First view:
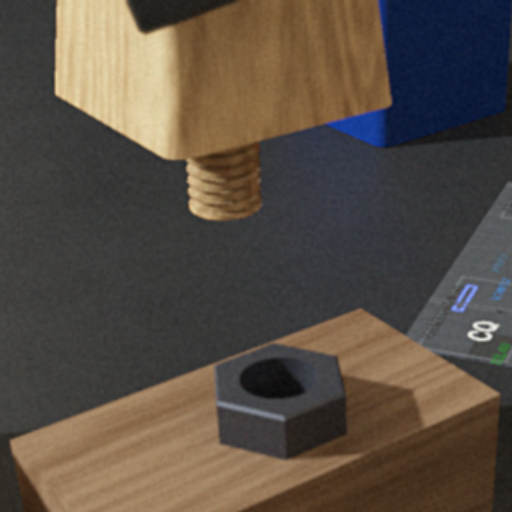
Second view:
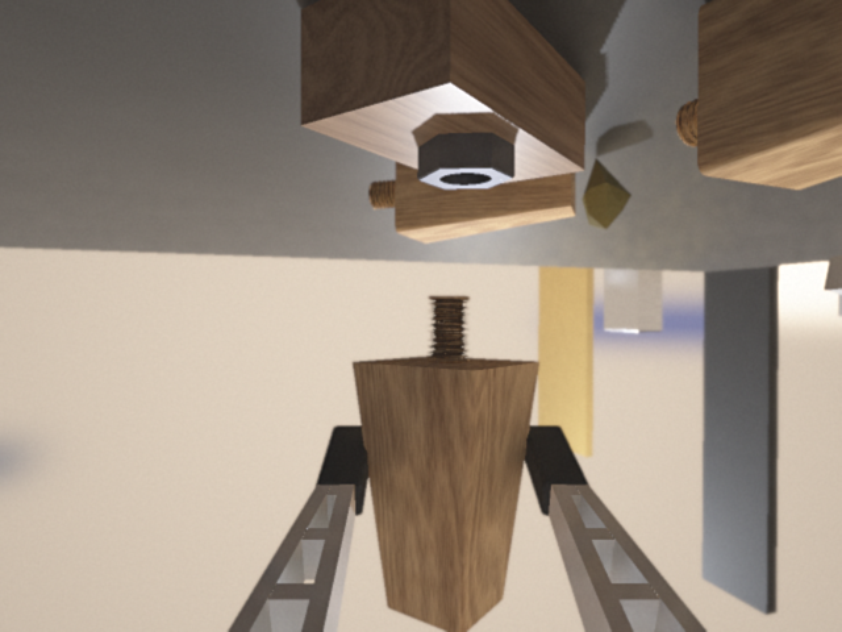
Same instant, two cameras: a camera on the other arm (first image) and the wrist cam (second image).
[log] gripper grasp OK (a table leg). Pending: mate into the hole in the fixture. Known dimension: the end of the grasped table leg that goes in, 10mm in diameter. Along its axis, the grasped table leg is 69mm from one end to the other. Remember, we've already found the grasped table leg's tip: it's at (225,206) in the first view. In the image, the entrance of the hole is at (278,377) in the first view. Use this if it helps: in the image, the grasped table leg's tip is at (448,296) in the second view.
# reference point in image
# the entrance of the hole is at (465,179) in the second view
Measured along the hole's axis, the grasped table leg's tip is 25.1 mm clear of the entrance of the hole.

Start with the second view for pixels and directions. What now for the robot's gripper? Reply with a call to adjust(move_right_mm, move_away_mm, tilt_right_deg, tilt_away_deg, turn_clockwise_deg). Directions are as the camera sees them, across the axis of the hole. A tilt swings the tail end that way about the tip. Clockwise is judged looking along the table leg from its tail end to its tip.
adjust(3.6, -5.9, 0, 1, 0)
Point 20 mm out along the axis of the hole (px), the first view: (272,250)
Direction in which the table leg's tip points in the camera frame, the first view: [0.02, 0.84, 0.54]
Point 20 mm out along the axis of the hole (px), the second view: (465,271)
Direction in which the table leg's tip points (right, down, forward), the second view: [0.01, -1.00, 0.01]
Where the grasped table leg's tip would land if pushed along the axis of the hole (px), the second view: (449,185)
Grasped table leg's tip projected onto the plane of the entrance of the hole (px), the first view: (237,367)
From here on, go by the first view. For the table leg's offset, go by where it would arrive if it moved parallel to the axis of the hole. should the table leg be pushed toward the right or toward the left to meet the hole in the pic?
toward the right
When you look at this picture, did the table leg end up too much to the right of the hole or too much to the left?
left
